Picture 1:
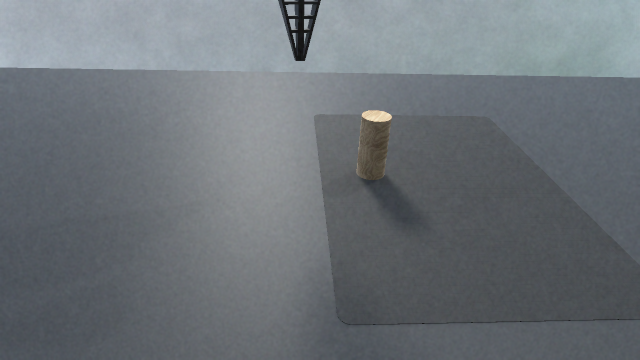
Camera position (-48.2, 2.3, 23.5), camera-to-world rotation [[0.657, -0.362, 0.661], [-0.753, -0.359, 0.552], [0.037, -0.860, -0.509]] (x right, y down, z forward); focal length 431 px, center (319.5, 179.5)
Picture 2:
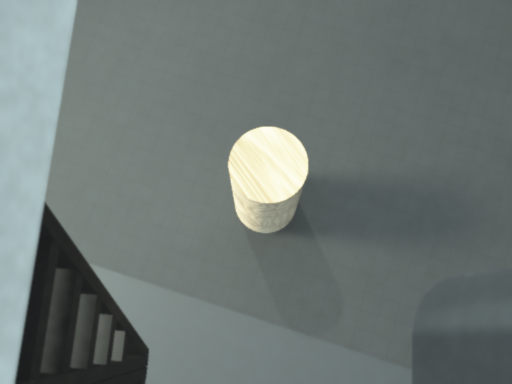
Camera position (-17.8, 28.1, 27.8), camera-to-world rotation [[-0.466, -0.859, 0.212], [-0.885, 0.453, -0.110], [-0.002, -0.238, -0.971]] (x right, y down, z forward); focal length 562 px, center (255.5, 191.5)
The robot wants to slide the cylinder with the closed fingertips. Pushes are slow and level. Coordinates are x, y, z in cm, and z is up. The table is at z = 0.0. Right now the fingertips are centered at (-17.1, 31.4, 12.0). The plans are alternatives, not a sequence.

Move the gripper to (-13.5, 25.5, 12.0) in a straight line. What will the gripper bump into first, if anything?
Nothing

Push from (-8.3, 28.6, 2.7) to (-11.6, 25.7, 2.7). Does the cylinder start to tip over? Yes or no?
No

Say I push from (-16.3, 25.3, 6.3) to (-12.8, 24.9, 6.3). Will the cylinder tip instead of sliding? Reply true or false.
true

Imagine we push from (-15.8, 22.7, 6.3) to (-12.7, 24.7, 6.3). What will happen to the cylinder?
It starts to tip over.

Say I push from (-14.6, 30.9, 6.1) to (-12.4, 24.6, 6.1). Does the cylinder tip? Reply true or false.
true

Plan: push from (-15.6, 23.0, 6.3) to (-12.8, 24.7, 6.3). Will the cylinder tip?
Yes
